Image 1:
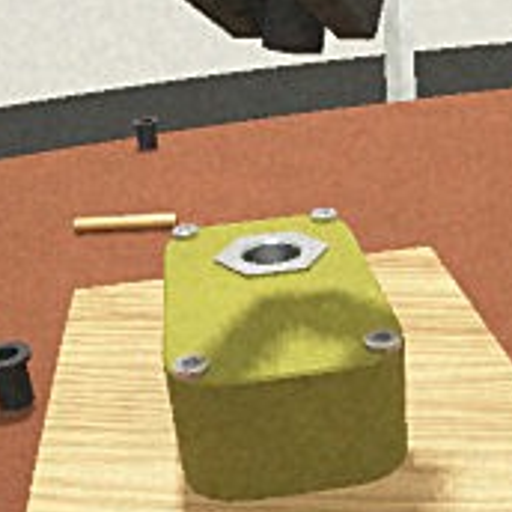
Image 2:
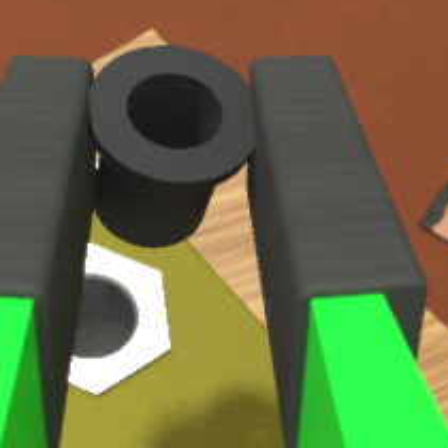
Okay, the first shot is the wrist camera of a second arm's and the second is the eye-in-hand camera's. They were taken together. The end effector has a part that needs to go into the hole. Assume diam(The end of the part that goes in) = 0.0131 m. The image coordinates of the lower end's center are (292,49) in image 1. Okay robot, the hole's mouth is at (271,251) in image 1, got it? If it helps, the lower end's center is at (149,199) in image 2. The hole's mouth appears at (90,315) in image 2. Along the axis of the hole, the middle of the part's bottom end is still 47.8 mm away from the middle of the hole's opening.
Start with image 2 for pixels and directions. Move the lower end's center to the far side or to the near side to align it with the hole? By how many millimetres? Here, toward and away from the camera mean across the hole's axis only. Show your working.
Image 2: lower end at (149,199), hole at (90,315)
Image 1: lower end at (292,49), hole at (271,251)
Let g be the gap along the axis, d the offset away from image 2's camera, and s the offset to the right in image 2
s ≈ 9.9 mm
In image 2 it looks 11.9 mm out along the axis: 0.31 g + 0.95 d - 0.1 s = 11.9
In image 1 it looks 42.0 mm out along the axis: 0.93 g + 0.35 d - 0.15 s = 42.0
Solving: g = 47.5 mm, d = -1.9 mm
Answer: 1.9 mm to the far side
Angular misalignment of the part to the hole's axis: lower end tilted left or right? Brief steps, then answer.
Lower end at (149,199)
10 mm back along its center line: (162,153)
If it were straight, that would be at (147,161)
The difference has a component of 16.6 px right
At about 9.45 px/mm, that's 16.6 / 9.45 = 1.8 mm
Its back end leans asin(1.8 / 10) = 10° that way, so its lower end points left
Answer: Left
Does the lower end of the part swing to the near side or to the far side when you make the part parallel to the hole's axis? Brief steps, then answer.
Lower end at (149,199)
10 mm back along its center line: (162,153)
If it were straight, that would be at (147,161)
The difference has a component of 6.8 px to the far side
At about 8.09 px/mm, that's 6.8 / 8.09 = 0.8 mm
Its back end leans asin(0.8 / 10) = 5° that way, so its lower end points to the near side
Answer: Far side
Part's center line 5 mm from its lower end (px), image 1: (295,26)
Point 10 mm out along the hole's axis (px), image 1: (267,211)
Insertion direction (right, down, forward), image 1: [0.06, 0.92, 0.39]
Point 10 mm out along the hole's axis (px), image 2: (85,296)
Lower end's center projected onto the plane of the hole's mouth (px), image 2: (155,319)
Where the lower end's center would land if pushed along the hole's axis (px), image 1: (308,257)
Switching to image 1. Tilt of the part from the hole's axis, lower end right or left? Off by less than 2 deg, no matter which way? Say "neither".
Left
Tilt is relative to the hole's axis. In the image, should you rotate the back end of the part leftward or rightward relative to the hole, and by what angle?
Leftward, 11°
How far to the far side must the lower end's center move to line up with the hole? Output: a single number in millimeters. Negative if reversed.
5.7
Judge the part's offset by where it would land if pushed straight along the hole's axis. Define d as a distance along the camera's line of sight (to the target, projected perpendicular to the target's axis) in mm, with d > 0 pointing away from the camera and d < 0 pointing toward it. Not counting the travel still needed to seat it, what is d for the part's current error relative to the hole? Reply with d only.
-5.7
